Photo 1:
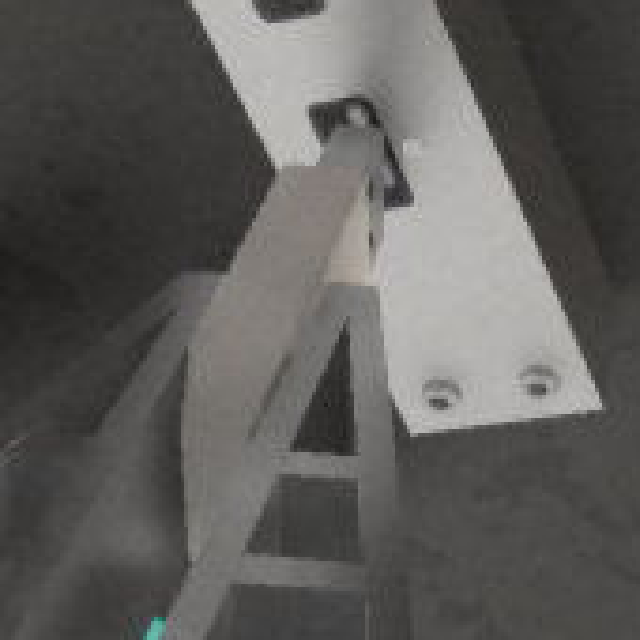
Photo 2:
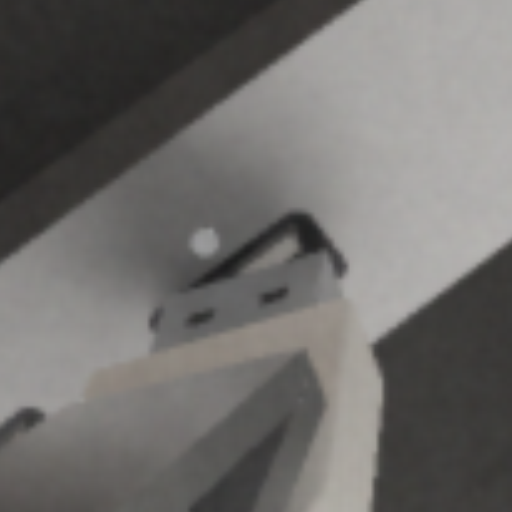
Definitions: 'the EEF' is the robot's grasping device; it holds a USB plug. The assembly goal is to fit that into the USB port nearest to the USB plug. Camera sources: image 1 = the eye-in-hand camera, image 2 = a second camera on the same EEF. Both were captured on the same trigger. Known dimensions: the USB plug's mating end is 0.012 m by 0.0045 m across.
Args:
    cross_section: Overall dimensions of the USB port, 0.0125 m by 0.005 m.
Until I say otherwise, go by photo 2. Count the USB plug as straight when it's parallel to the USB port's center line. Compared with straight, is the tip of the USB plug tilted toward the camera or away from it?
The tip is tilted 3.7° toward the camera.
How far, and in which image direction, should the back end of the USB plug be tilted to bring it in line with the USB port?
9.6° to the right
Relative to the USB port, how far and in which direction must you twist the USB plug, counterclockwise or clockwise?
Twist it 17.5° counterclockwise.
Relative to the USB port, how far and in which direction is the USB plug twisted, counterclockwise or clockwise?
It's twisted 17.5° clockwise.
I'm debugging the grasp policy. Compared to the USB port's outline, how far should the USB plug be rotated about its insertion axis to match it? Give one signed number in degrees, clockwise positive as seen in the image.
-17.5°
